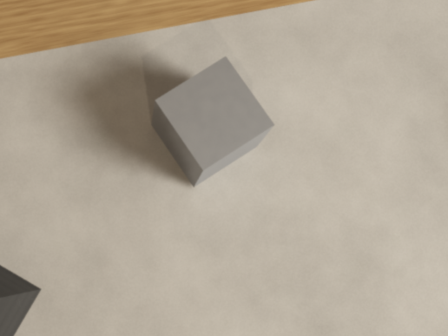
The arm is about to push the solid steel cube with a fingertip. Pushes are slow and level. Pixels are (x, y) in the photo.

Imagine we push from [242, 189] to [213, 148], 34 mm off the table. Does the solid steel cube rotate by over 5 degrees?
Yes.
